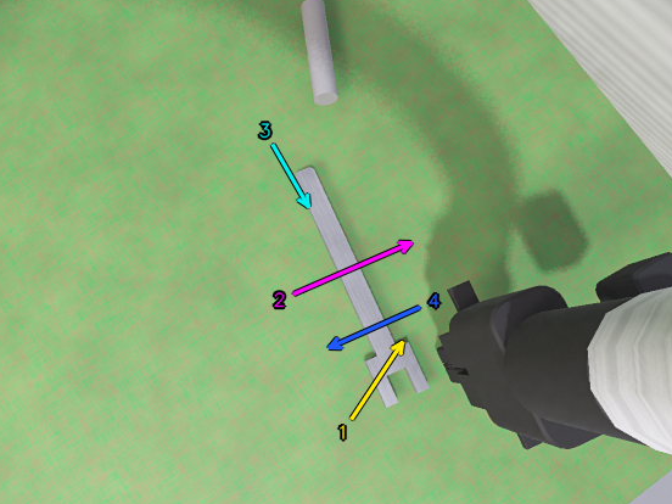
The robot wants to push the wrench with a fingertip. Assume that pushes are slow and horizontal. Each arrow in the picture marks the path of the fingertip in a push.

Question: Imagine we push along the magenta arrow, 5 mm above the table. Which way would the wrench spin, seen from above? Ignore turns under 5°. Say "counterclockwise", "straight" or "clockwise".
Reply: clockwise
